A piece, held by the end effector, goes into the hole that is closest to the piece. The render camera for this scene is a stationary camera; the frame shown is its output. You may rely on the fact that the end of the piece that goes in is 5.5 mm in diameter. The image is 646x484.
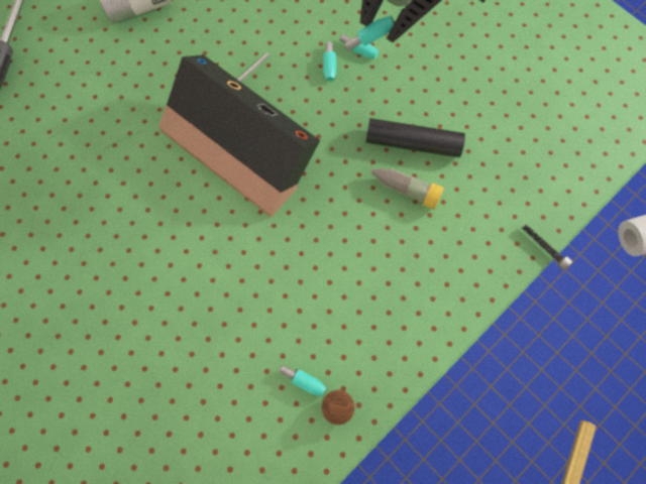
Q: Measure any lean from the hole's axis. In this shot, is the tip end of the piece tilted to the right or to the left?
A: It's tilted to the left.
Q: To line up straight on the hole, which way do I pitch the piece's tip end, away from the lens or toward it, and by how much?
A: Toward the lens, 6°
